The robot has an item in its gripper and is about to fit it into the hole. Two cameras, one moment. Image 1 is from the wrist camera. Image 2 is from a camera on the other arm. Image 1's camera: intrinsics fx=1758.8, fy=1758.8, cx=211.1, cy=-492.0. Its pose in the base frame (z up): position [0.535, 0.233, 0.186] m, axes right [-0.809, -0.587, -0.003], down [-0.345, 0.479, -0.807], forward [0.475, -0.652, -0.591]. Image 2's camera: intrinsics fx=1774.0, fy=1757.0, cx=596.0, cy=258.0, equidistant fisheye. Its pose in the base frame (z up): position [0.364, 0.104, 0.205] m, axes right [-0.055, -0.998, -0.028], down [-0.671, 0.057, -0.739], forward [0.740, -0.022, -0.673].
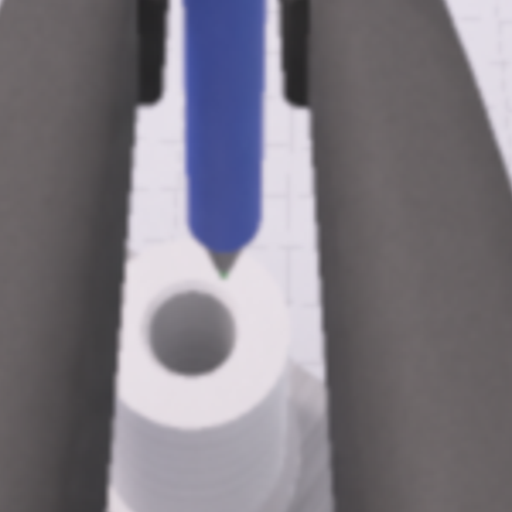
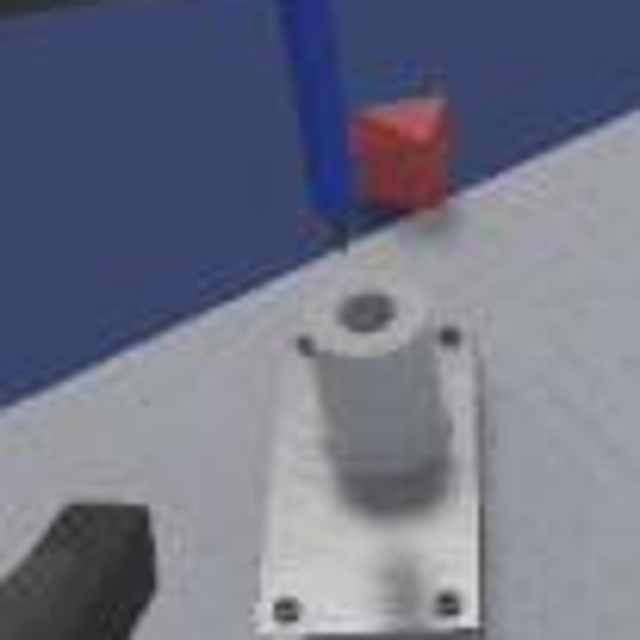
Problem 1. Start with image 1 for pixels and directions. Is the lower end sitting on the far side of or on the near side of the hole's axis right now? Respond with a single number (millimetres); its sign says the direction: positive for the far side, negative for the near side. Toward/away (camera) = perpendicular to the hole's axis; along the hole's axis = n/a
-4.7
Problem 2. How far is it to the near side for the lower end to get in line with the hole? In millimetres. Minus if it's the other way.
-4.7
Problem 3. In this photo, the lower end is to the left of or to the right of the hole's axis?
Right
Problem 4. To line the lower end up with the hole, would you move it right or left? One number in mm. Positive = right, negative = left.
-3.8
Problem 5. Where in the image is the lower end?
(223, 277)
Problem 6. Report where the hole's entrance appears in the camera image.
(192, 329)
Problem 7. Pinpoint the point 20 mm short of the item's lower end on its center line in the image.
(224, 176)
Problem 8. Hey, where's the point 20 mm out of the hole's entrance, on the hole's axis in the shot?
(190, 238)
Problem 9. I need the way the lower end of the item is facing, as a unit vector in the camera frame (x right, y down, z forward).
[0.00, 0.81, 0.59]
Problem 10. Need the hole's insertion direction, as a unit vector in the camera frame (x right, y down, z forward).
[0.00, 0.81, 0.59]
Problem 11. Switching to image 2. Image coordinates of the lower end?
(344, 254)
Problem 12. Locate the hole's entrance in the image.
(366, 310)
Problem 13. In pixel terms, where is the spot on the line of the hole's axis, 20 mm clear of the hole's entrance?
(353, 231)
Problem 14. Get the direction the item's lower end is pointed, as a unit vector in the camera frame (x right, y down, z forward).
[0.03, 0.74, 0.67]
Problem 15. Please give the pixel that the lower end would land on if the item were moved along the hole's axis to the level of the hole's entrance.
(357, 332)
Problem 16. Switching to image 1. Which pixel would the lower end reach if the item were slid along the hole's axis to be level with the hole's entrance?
(223, 365)
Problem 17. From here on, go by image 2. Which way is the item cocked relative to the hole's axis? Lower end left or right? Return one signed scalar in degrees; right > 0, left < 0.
0
